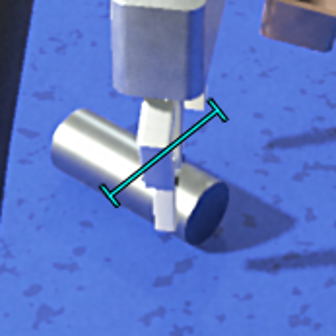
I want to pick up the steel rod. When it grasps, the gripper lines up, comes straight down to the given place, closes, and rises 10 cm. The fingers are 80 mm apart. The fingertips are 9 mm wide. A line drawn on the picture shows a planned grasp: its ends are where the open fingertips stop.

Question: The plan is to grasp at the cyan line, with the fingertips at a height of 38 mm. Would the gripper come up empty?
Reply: Yes.
